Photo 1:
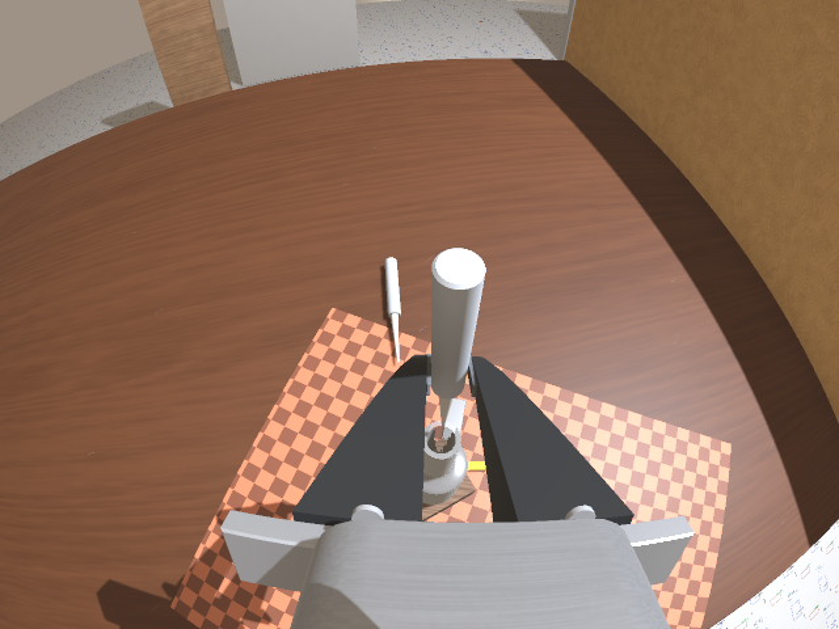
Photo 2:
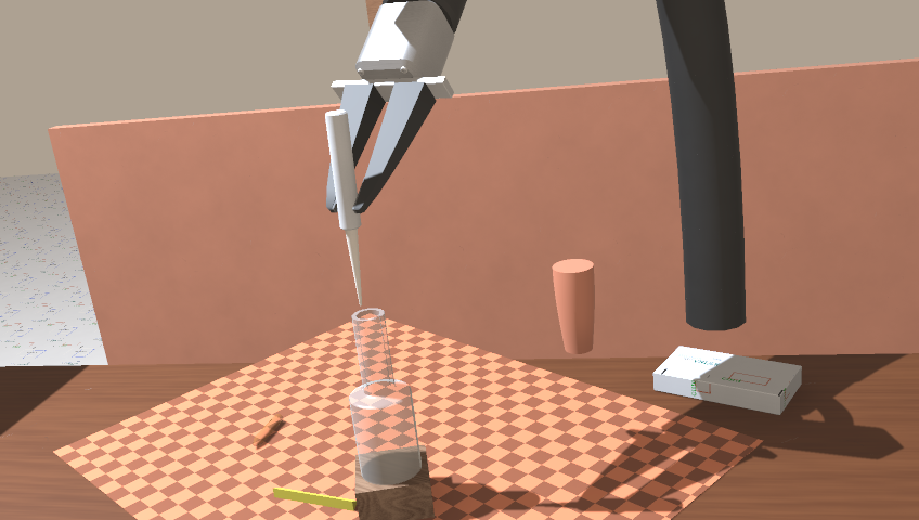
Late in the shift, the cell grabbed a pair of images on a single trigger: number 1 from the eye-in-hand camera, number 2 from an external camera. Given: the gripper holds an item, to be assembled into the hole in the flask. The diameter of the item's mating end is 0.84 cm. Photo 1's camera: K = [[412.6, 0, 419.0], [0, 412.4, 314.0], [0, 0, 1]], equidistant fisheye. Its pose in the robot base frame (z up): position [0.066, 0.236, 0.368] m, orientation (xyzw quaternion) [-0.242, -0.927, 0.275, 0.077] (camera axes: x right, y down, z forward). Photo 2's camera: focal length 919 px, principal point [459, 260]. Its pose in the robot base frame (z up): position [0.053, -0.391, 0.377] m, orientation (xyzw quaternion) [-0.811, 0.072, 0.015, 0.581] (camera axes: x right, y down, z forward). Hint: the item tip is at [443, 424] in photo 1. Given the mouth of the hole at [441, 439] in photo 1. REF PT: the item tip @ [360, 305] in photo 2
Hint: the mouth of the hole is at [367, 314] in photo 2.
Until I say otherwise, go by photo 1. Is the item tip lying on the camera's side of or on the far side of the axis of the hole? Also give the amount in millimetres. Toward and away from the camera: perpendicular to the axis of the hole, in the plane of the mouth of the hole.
far side, 5.7 mm
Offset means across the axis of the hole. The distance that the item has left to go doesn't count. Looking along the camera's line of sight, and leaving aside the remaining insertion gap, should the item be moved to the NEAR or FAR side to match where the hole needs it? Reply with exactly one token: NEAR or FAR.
NEAR
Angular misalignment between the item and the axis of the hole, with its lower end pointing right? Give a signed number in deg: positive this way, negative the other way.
1.6
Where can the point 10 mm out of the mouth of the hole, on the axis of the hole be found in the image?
[442, 434]
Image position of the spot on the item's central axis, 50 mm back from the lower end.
[447, 388]
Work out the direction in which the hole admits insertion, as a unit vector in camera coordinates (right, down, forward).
[-0.01, 0.55, 0.84]
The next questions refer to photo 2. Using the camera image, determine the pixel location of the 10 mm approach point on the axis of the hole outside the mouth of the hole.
[365, 300]
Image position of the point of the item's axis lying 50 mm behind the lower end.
[351, 234]
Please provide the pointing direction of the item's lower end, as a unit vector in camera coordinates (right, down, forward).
[0.08, 0.94, 0.34]
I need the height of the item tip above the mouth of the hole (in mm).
8.9 mm
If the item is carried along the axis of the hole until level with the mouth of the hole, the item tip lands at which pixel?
[362, 317]
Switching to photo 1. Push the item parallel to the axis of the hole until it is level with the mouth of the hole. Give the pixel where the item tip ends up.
[442, 429]
